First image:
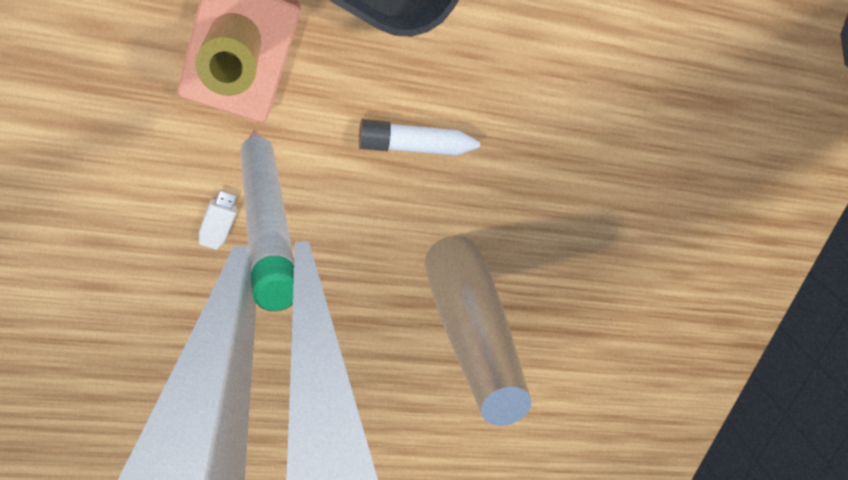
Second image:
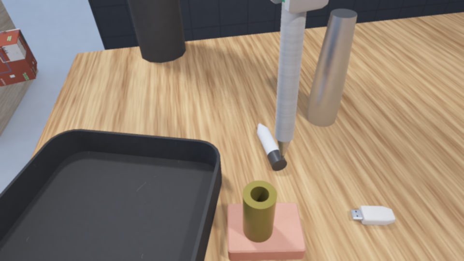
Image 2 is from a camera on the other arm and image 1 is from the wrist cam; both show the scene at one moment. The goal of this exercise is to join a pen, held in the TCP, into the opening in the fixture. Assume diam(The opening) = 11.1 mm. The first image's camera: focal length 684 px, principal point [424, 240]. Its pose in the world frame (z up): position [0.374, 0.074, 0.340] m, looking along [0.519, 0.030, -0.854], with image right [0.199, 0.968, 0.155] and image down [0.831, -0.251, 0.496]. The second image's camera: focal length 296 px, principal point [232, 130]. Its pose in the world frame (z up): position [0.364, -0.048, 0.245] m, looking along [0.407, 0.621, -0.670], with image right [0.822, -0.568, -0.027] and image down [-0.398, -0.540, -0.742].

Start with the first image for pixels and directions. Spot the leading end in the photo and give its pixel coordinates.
[254, 130]

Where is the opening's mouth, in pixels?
[226, 67]

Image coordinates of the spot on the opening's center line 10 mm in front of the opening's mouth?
[223, 75]

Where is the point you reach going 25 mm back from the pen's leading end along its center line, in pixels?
[258, 161]

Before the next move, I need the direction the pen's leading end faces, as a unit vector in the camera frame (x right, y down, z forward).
[-0.25, -0.51, 0.82]

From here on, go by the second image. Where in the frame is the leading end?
[282, 159]

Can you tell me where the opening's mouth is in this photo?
[259, 194]

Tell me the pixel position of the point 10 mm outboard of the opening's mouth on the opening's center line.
[260, 183]

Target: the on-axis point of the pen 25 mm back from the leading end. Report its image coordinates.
[284, 124]

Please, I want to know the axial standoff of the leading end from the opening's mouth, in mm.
14

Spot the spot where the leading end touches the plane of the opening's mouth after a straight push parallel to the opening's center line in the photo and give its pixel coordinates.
[280, 174]

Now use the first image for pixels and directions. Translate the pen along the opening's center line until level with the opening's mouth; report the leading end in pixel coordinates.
[256, 117]

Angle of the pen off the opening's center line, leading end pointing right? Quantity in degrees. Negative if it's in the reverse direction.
-6

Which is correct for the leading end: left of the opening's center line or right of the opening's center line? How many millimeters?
14 mm right

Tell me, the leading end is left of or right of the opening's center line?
right

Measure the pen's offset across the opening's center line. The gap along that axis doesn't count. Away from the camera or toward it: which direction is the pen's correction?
Toward the camera.

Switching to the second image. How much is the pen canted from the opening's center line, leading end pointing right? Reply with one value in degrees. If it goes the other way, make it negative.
2

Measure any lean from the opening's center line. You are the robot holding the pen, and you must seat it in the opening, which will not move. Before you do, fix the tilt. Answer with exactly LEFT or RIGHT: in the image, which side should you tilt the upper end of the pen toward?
RIGHT

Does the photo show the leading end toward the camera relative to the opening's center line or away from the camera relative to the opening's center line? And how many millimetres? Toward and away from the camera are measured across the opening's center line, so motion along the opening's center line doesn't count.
17 mm away
